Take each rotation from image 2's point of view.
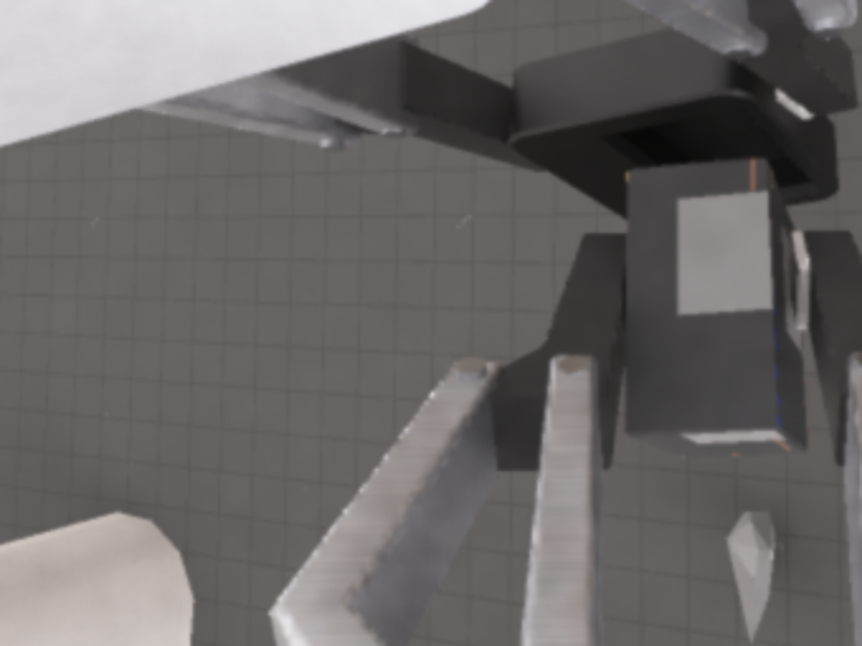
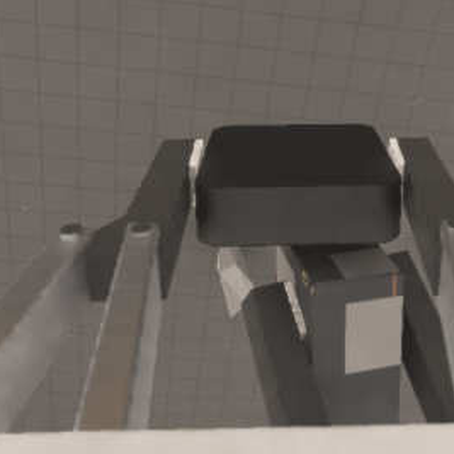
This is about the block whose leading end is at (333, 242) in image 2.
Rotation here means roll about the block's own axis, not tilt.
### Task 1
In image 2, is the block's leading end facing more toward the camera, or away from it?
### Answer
toward
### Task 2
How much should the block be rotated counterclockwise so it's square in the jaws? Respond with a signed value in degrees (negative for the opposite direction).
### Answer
+12.0
